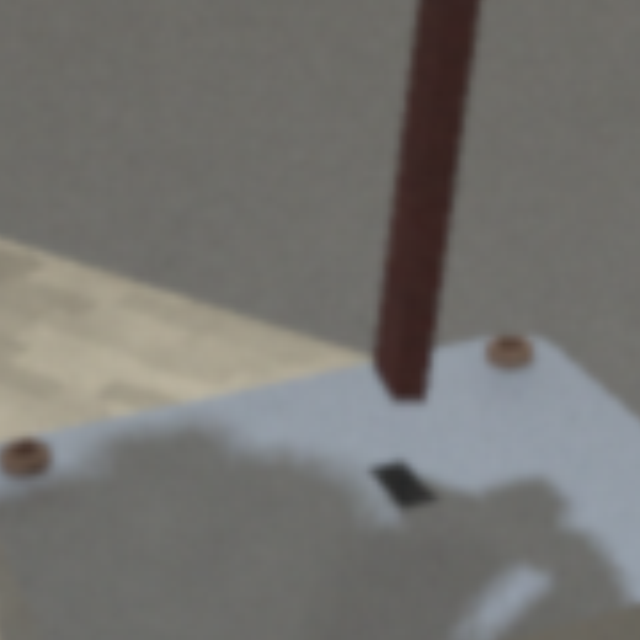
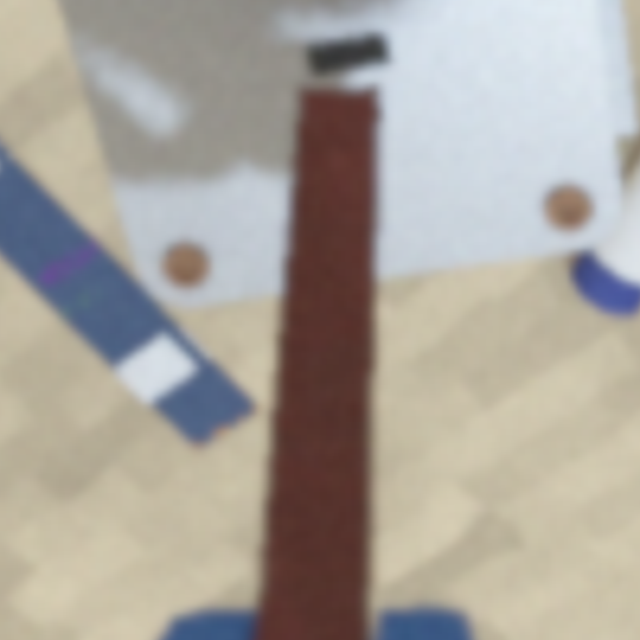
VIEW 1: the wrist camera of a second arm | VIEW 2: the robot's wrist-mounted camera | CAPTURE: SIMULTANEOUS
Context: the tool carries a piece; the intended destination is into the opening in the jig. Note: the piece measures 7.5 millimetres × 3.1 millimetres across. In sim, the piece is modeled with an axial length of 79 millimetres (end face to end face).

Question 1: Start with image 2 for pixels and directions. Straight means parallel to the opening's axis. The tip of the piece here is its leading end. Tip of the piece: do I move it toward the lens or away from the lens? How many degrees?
Away from the lens, 8.5°
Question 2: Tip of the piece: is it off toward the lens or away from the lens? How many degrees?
Toward the lens, 8.5°
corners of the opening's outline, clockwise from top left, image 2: [303, 43], [386, 30], [393, 64], [311, 78]
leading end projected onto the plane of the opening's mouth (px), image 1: [401, 484]
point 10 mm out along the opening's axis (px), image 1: [399, 388]
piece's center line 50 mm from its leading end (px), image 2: [319, 498]
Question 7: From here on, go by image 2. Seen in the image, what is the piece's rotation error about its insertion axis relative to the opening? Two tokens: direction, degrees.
clockwise 8.2
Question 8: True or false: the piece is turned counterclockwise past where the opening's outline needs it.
False
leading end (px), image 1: [398, 387]
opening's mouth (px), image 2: [348, 54]
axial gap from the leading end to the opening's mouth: 10.2 mm
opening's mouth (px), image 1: [402, 484]
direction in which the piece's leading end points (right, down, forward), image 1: [-0.14, 0.92, 0.35]
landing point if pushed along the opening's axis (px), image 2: [348, 53]
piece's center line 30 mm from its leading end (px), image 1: [440, 66]
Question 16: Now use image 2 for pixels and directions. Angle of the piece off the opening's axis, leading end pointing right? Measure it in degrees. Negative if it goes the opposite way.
-2.7
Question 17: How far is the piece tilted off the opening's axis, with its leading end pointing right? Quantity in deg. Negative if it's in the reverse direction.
-2.7
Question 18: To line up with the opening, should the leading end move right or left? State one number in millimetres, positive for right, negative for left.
0.1
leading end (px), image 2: [341, 98]
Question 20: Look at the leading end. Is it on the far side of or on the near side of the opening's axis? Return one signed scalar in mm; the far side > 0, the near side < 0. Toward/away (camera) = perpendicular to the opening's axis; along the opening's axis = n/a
-0.1
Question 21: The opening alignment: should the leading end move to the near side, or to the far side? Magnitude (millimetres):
far side, 0.1 mm
